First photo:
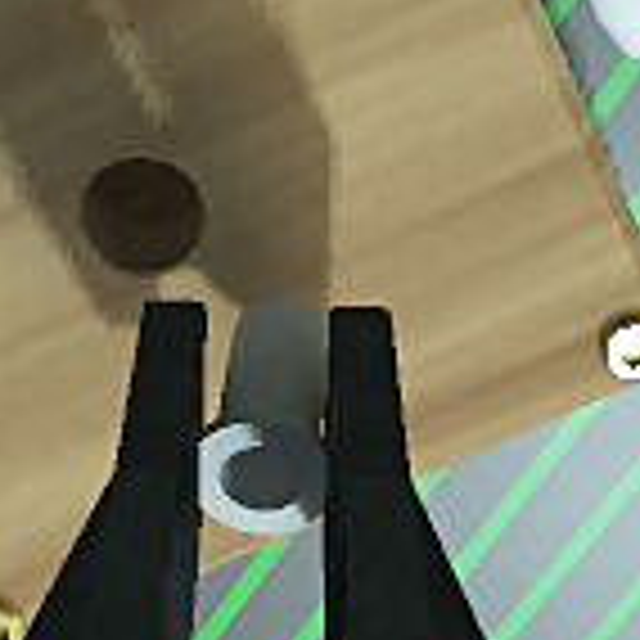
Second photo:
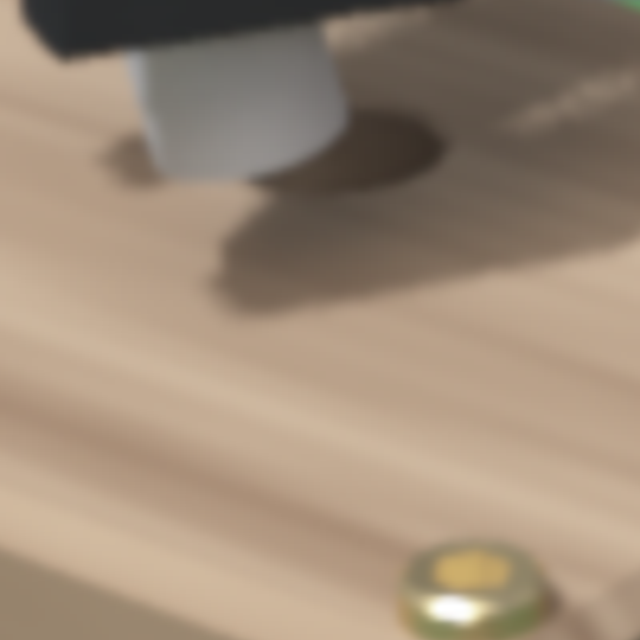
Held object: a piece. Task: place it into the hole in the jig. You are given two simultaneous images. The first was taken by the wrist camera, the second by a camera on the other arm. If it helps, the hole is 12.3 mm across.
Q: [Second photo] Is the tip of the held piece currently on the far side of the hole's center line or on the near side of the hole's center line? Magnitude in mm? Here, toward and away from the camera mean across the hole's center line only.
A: near side, 16.5 mm

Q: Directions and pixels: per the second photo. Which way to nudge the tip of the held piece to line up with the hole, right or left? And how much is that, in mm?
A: right, 4.0 mm

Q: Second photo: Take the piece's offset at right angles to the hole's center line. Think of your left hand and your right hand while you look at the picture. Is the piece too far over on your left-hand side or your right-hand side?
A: It's too far over on the left-hand side.

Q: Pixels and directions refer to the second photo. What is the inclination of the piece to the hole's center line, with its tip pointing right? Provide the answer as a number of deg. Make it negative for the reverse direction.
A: 12
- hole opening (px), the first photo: (142,218)
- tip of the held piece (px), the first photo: (282,339)
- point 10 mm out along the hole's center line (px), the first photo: (134,255)
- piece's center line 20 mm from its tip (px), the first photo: (263,469)
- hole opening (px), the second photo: (330,144)
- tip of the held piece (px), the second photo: (251,137)
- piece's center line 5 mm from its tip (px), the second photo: (226,49)
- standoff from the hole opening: 7.9 mm
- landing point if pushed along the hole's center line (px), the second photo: (256,277)
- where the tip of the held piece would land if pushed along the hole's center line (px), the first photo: (282,307)

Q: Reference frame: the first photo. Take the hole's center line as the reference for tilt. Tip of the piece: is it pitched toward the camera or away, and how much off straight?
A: Toward, 12°

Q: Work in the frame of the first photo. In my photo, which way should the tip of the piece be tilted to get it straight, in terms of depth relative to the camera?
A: Away from the camera

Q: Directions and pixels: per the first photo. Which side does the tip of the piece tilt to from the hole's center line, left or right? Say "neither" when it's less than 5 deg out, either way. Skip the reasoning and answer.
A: neither
